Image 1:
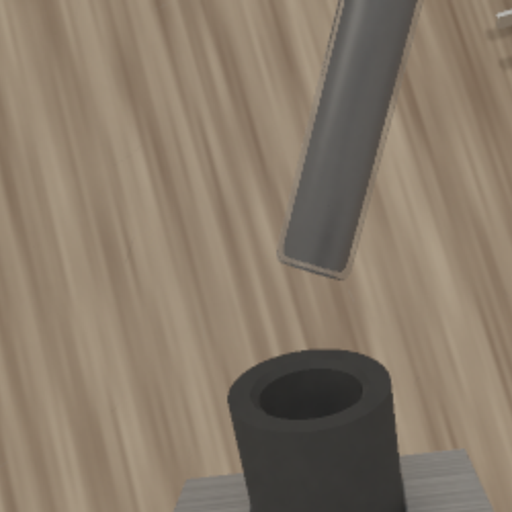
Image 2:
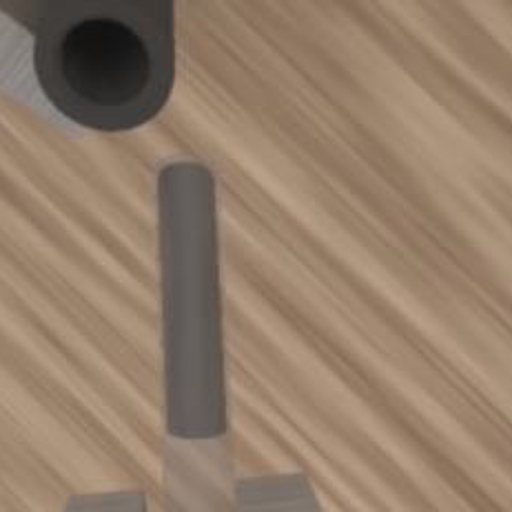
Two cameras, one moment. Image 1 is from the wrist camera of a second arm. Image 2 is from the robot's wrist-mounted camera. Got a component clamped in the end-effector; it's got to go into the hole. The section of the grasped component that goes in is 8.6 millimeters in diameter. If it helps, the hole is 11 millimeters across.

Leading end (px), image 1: (311, 270)
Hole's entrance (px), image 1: (310, 387)
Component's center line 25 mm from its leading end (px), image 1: (370, 43)
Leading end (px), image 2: (185, 169)
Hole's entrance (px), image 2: (105, 66)
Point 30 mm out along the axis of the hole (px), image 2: (95, 192)
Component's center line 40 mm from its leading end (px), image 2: (198, 469)
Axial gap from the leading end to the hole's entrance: 7.2 mm
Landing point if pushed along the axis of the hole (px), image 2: (184, 142)
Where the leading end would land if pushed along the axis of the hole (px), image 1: (320, 328)

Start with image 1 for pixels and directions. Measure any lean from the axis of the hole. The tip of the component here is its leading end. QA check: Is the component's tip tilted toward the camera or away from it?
The tip is tilted 20° toward the camera.

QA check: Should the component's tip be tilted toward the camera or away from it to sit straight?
The tip should be tilted 20° away from the camera.

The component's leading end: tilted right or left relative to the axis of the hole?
Left

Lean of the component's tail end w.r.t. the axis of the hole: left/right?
Right

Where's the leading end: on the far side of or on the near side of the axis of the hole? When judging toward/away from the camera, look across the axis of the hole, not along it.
Far side

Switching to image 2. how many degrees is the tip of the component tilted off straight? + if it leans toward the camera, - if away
+30°

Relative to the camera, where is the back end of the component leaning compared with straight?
Away from the camera

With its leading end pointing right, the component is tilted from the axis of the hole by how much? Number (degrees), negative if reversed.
-3

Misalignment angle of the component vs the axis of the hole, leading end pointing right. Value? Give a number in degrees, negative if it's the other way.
-3
